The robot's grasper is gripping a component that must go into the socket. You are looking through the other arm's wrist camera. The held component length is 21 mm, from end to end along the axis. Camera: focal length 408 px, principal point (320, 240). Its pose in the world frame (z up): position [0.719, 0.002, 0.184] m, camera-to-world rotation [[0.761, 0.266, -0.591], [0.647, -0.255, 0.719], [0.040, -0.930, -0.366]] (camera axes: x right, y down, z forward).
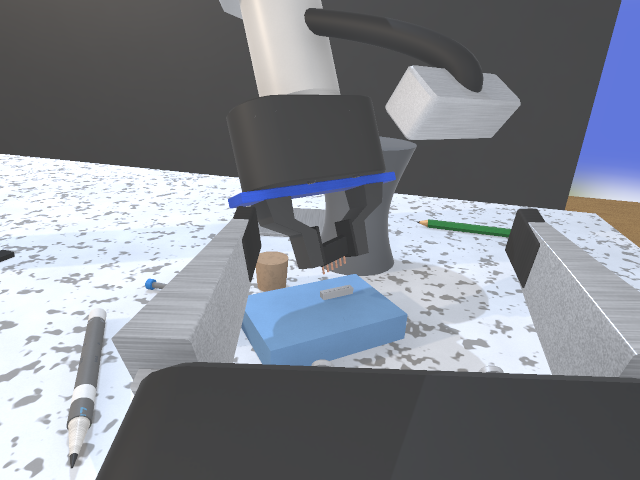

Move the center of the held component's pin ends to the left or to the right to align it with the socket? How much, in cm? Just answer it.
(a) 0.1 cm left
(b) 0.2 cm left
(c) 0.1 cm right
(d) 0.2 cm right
d

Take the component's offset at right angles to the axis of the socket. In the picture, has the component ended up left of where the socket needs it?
Yes

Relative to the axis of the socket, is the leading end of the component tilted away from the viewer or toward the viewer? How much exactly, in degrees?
Away, 7°

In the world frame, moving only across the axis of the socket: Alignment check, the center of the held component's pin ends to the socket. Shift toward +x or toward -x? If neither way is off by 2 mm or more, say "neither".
+x

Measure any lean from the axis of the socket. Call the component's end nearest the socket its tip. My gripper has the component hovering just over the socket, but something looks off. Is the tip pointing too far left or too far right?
Too far right.

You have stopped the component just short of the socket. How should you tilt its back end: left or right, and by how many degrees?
Right, 10°

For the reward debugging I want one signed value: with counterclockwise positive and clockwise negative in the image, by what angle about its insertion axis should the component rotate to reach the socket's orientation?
-8°

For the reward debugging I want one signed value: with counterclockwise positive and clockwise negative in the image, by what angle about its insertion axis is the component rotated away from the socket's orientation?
8°

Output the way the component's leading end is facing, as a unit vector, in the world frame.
[0.07, 0.20, -0.98]

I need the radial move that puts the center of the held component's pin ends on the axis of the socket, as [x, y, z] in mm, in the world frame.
[2.9, 0.1, 0.0]

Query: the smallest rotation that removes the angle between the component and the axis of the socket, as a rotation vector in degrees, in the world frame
[-12, 4, 0]

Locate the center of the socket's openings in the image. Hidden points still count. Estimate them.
(336, 289)

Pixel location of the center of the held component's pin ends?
(334, 268)

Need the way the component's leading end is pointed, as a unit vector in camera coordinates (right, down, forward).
[0.14, 0.88, 0.46]

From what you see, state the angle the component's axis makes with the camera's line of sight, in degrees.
58°

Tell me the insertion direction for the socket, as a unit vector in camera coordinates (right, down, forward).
[-0.04, 0.93, 0.37]

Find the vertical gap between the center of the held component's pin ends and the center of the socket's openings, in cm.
1.4 cm

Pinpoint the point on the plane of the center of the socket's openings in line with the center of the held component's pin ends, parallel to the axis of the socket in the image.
(333, 288)
